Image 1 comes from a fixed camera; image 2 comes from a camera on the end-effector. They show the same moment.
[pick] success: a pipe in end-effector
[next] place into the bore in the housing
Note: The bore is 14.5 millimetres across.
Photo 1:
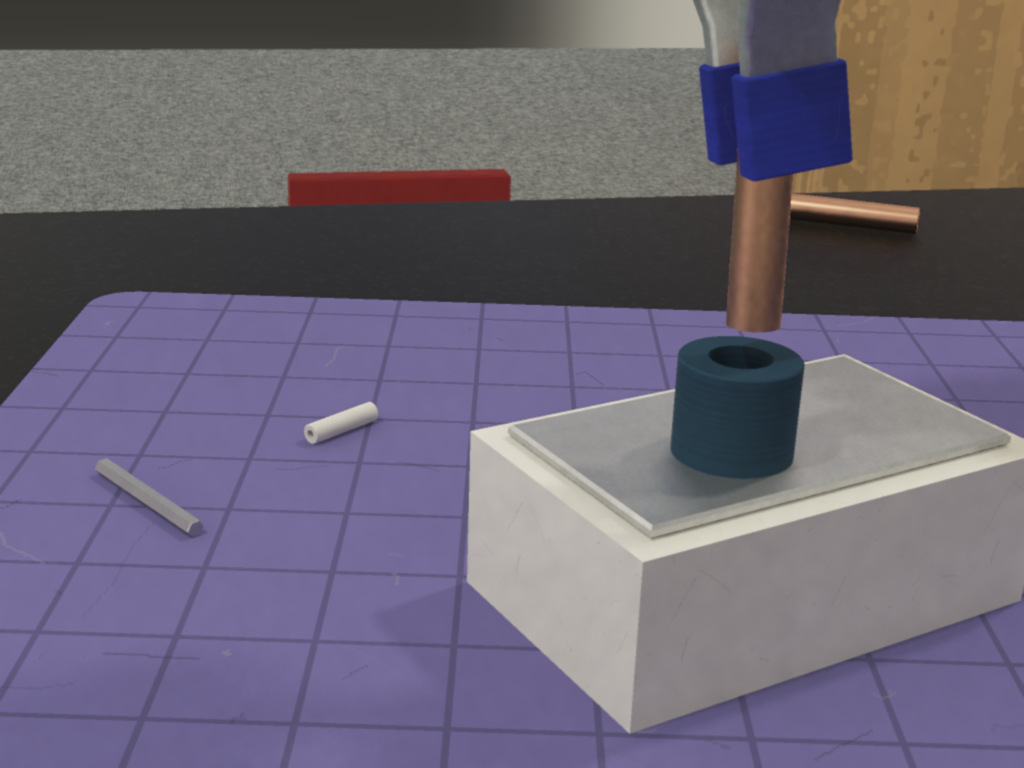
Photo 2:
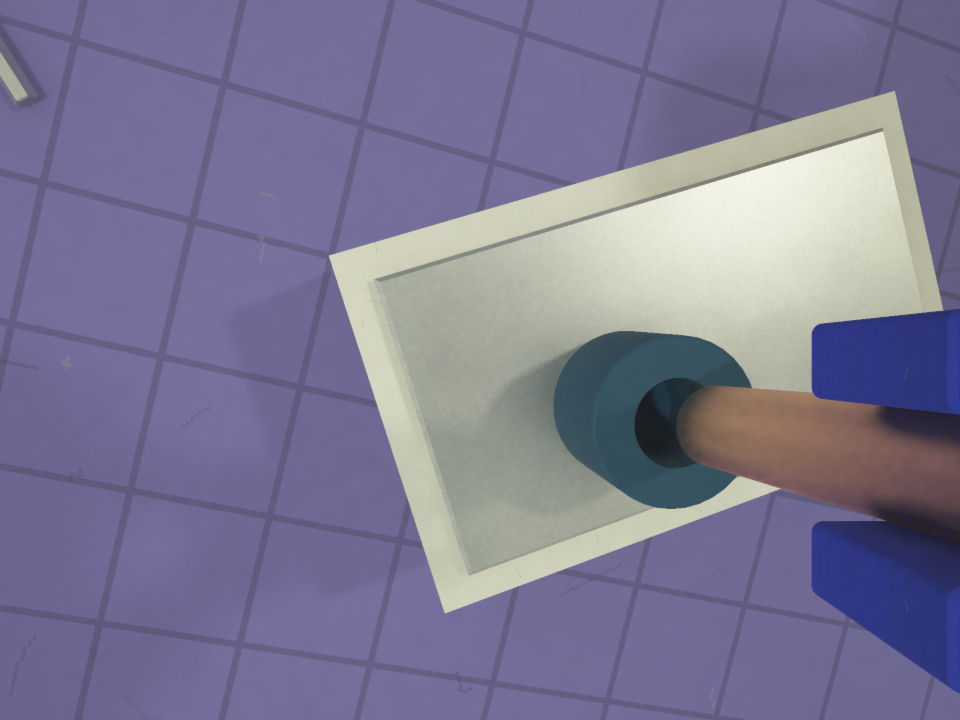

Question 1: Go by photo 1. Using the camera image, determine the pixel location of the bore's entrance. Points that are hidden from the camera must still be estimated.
[741, 357]

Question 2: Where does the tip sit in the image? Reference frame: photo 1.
[753, 324]

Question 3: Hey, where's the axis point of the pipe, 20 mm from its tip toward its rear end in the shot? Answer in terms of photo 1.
[759, 235]

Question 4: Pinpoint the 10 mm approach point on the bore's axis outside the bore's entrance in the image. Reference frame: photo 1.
[745, 314]

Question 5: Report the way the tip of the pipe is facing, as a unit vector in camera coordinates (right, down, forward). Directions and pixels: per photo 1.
[-0.02, 0.95, 0.32]

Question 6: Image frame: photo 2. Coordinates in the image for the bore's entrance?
[677, 423]

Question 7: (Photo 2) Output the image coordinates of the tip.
[714, 426]

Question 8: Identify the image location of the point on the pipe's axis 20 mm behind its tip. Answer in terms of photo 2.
[797, 441]

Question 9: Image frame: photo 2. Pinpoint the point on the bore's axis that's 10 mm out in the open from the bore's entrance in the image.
[708, 434]

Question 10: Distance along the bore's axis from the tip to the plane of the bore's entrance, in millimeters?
7.2 mm

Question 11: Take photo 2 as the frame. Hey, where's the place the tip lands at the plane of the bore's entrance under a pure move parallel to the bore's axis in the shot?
[691, 418]

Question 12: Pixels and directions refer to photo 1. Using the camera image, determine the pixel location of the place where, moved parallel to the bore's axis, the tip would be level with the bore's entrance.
[750, 355]

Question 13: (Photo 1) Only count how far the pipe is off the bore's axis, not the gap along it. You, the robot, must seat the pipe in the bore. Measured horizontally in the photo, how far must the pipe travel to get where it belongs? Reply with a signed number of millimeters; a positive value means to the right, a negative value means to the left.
-1.9 mm

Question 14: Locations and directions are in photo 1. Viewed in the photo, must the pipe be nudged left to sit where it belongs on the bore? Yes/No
Yes

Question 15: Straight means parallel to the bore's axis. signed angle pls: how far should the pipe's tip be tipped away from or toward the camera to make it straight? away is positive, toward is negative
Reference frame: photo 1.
+4°

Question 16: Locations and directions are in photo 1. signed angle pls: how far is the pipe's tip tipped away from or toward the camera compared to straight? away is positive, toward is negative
-4°

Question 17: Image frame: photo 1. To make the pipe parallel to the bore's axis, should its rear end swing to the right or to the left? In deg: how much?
Right, 1°

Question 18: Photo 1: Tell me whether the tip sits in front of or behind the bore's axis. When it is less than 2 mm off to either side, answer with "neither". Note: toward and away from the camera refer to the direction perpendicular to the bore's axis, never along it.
neither

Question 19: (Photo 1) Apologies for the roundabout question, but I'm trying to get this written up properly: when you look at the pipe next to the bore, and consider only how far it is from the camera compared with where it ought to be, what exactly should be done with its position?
Move it closer to the camera
